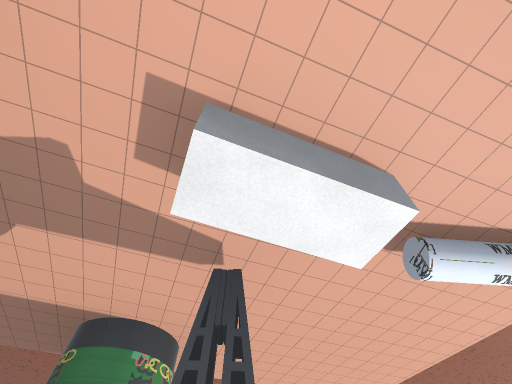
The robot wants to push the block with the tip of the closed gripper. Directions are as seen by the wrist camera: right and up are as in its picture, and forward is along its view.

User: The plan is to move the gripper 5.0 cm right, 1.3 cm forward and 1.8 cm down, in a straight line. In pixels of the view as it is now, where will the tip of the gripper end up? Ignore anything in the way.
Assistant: [341, 311]

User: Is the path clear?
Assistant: Yes

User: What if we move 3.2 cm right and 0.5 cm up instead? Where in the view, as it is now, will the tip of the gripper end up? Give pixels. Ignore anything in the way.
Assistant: [307, 268]

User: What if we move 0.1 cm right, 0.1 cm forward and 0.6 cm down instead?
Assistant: [230, 292]
